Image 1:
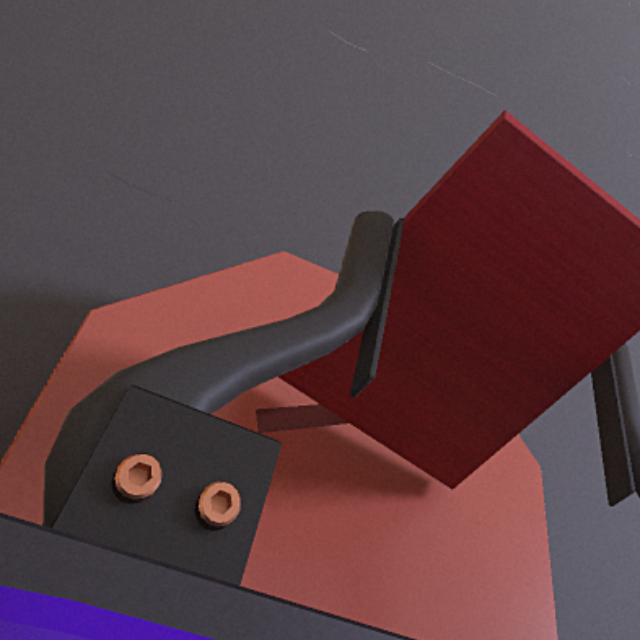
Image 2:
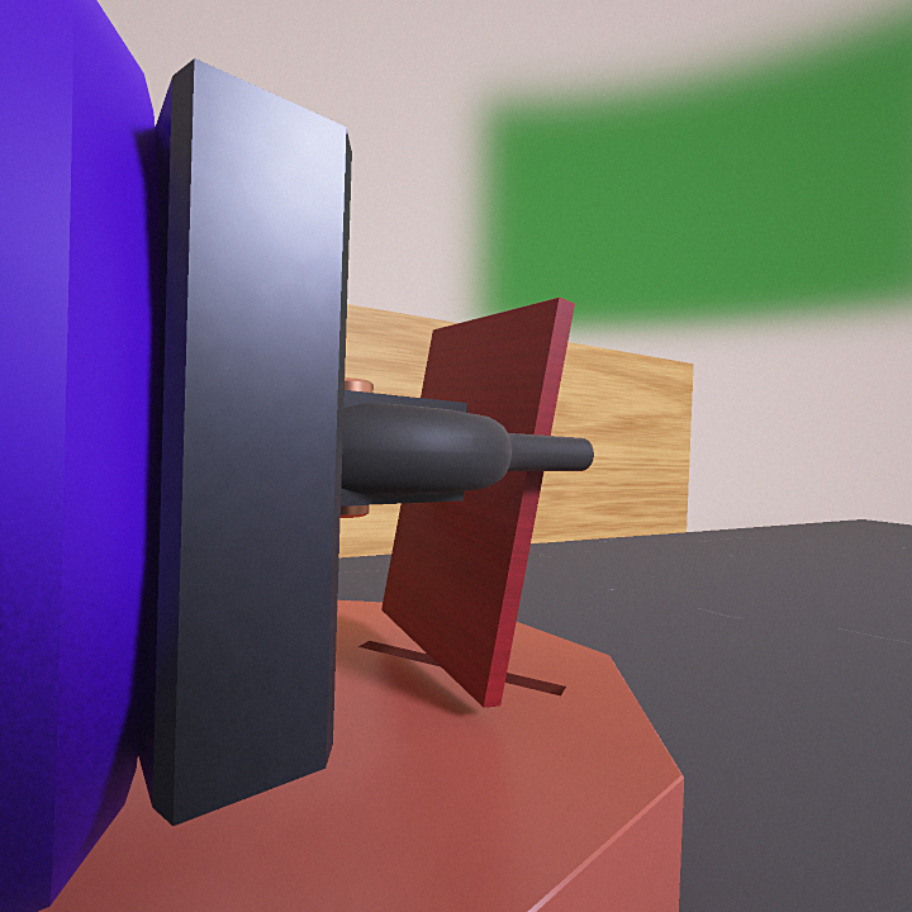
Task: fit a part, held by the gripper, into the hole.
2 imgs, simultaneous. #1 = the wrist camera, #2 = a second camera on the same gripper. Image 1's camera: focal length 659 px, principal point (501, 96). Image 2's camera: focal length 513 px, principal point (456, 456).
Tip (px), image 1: (364, 425)
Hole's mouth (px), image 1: (363, 411)
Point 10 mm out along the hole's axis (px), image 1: (388, 386)
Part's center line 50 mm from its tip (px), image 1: (533, 265)
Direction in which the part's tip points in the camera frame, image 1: [-0.65, 0.70, 0.28]
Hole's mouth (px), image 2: (454, 665)
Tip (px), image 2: (430, 650)
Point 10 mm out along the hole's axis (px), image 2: (456, 617)
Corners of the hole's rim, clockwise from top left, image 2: (357, 646), (369, 640), (566, 686), (560, 696)
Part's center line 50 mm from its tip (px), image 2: (474, 408)
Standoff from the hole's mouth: 4.1 mm
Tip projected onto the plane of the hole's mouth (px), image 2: (429, 669)
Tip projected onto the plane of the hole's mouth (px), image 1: (354, 435)
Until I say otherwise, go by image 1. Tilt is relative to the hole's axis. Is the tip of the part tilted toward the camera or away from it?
toward
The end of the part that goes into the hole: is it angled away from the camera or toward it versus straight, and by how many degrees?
Toward the camera, 8.4°
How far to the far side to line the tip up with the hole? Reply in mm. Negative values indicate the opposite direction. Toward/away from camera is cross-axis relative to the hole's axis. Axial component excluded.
5.3
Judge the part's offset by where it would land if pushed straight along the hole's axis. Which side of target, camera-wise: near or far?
Near.
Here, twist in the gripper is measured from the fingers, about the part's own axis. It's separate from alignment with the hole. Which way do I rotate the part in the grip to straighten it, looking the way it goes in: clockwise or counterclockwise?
counterclockwise
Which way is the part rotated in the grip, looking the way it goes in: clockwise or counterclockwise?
clockwise
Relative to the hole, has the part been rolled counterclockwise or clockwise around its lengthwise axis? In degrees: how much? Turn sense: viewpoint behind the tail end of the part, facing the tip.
Clockwise, 34.2°
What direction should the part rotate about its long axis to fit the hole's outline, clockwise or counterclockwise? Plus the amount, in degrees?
Counterclockwise, 34.2°
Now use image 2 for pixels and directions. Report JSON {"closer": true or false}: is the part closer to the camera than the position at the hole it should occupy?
{"closer": true}
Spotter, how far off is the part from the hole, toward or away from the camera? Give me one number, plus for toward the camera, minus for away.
+2.6 mm
